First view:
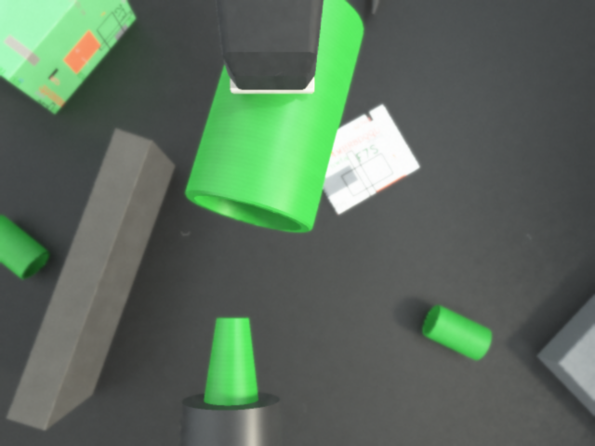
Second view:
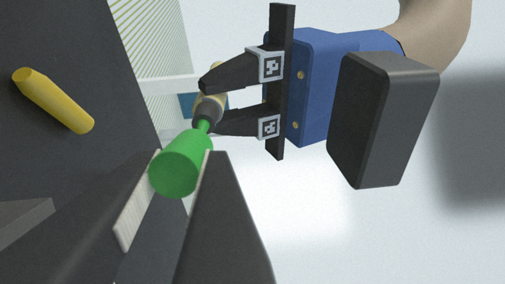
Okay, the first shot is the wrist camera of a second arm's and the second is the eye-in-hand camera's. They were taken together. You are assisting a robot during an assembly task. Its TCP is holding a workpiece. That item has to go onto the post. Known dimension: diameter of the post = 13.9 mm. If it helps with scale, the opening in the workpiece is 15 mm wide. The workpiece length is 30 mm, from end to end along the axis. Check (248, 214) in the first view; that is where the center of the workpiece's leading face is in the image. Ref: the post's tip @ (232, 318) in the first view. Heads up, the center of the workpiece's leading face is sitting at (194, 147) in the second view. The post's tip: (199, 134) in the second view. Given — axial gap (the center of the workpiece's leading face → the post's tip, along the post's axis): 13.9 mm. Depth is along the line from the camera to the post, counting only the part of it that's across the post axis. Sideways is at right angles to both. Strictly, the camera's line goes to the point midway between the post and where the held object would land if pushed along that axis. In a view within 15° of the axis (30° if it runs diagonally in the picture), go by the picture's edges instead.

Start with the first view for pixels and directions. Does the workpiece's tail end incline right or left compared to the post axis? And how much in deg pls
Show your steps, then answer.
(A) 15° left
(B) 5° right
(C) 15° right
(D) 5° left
Leading end at (248, 214)
10 mm back along its center line: (267, 145)
If it were straight, that would be at (249, 142)
The difference has a component of 18.5 px right
At about 7.23 px/mm, that's 18.5 / 7.23 = 2.6 mm
Its tail end leans asin(2.6 / 10) = 15° that way, so its leading end points left
Final answer: C
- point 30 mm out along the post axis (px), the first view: (236, 100)
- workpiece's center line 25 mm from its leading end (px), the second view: (177, 170)
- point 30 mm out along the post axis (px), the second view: (186, 173)
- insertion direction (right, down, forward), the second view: [0.00, -0.54, 0.84]
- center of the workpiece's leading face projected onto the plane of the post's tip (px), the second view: (199, 131)
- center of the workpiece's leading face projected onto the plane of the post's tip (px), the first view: (246, 318)
